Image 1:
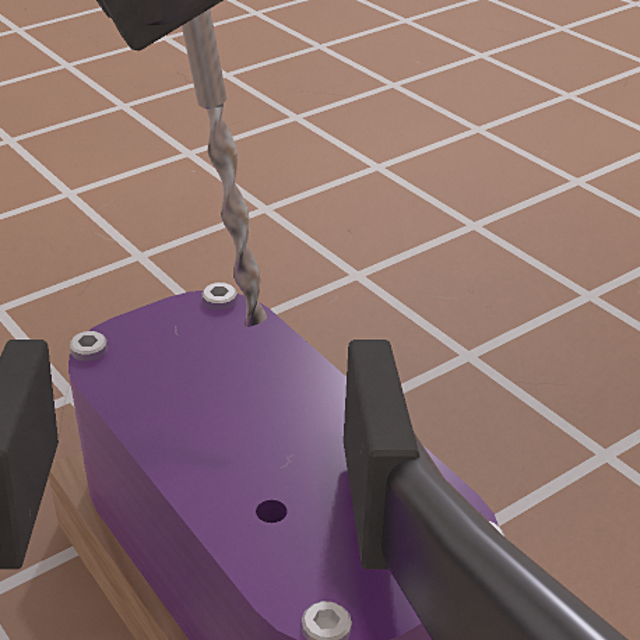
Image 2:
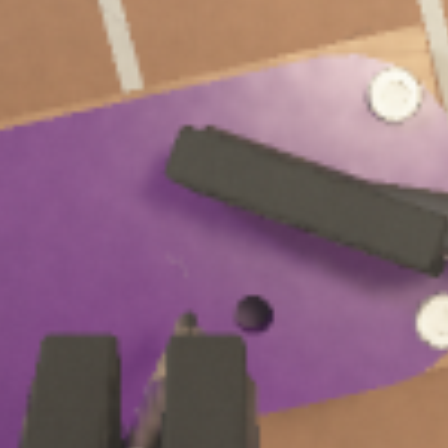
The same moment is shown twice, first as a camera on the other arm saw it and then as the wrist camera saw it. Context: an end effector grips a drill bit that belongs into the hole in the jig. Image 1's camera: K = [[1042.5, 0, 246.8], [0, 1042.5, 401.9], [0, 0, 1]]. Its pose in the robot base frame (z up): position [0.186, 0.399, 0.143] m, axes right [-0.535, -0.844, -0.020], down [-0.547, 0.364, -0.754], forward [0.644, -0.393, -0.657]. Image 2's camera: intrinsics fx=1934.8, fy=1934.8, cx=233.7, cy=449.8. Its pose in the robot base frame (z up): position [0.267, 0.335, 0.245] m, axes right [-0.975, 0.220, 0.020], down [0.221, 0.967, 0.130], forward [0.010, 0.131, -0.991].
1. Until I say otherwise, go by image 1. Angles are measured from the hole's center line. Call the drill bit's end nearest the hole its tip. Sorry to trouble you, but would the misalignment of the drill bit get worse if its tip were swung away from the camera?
No

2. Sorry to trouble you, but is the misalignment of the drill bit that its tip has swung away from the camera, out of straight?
No

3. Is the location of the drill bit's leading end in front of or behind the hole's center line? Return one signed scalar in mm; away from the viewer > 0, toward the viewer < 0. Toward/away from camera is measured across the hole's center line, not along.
+6.2

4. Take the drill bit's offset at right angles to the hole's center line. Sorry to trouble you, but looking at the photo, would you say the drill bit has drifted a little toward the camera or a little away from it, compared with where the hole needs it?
away

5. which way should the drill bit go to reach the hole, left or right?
right

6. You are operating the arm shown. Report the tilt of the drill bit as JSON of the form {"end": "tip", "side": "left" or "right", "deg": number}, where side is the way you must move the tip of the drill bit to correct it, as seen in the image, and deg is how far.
{"end": "tip", "side": "left", "deg": 8}

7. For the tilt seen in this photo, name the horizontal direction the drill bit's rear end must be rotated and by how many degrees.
Right, 8°

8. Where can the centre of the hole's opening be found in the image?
[271, 511]

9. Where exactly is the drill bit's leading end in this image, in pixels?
[255, 321]

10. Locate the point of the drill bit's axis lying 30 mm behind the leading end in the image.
[207, 78]

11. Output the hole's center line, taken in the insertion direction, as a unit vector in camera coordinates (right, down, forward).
[0.02, 0.75, 0.66]

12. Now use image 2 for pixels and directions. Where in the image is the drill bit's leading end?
[191, 326]

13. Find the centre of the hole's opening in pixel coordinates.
[253, 315]

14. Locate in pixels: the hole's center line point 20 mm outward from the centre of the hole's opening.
[259, 328]

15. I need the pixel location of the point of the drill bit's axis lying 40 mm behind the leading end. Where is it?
[148, 436]

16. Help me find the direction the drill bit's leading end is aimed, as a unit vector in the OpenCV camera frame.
[0.06, -0.26, 0.97]

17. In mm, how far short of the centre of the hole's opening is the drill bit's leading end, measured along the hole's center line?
26.1 mm

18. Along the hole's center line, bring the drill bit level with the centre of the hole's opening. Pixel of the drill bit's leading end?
[192, 310]

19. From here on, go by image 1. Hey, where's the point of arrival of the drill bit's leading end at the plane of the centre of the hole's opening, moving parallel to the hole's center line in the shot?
[258, 477]
